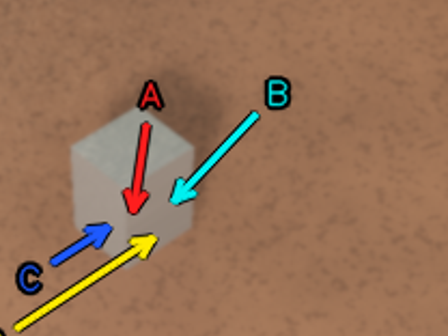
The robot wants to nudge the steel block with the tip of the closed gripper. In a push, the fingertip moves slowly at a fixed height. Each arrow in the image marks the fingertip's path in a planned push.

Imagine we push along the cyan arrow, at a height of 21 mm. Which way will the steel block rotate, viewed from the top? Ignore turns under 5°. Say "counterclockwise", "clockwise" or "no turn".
clockwise
